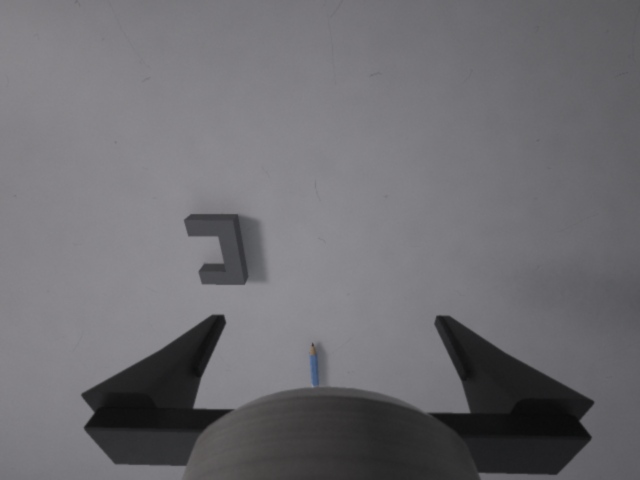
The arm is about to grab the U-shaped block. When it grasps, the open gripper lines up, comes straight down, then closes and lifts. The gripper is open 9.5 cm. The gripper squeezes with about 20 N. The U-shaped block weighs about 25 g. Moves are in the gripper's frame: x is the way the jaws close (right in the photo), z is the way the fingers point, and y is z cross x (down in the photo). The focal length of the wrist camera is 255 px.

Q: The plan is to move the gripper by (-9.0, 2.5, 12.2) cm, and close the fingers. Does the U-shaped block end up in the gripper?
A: Yes
